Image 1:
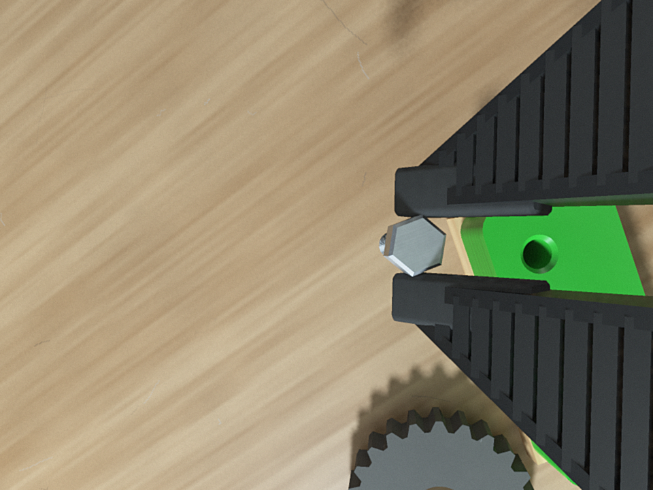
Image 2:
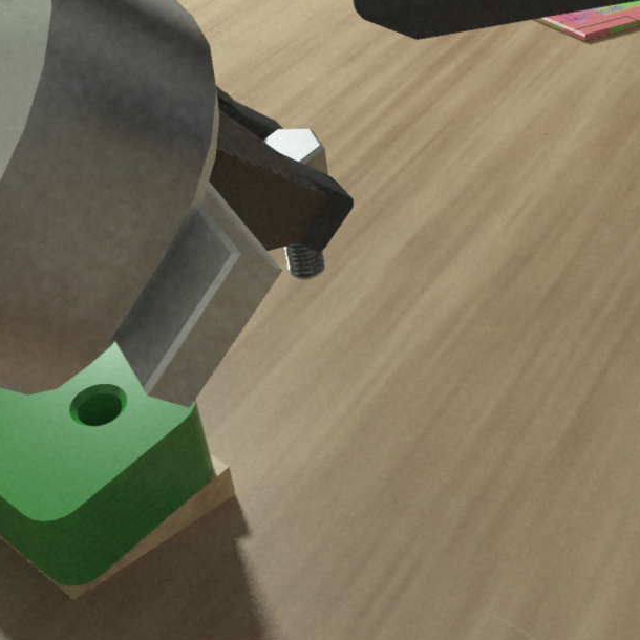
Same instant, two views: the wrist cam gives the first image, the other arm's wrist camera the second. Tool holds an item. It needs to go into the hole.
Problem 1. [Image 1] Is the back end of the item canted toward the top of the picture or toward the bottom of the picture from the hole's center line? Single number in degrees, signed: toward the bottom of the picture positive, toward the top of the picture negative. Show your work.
Tip at (392, 245)
20 mm back along its center line: (413, 245)
If it were straight, that would be at (413, 245)
The difference has a component of 0.4 px toward the top of the picture
At about 5.63 px/mm, that's 0.4 / 5.63 = 0.1 mm
Its back end leans asin(0.1 / 20) = 0° that way
Answer: 0
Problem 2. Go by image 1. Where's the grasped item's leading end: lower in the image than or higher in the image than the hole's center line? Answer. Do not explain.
Higher
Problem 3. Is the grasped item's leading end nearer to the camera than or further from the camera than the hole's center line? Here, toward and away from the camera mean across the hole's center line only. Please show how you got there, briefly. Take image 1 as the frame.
Image 1: tip at (392, 245), hole at (539, 254)
Image 2: tip at (307, 268), hole at (98, 404)
Let g be the gap along the axis, d the offset away from image 1's camera, and s the offset downward in image 1
s ≈ -0.6 mm
In image 1 it looks -29.6 mm out along the axis: 0.46 g + 0.89 d = -29.6
In image 2 it looks 9.8 mm out along the axis: 0.73 g - 0.07 d + 0.68 s = 9.8
Solving: g = 10.3 mm, d = -38.6 mm
Answer: Nearer
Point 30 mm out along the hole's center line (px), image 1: (620, 258)
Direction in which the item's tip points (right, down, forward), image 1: [-0.05, 0.00, 1.00]
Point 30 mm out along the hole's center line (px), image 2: (49, 262)
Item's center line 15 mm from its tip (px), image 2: (295, 192)
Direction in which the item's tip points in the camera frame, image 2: [0.19, 0.72, 0.67]
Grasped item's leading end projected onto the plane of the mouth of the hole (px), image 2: (314, 317)
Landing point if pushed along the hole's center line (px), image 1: (383, 244)
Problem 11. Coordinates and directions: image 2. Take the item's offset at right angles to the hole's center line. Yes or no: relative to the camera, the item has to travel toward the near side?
Yes
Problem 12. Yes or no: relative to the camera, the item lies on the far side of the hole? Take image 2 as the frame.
Yes
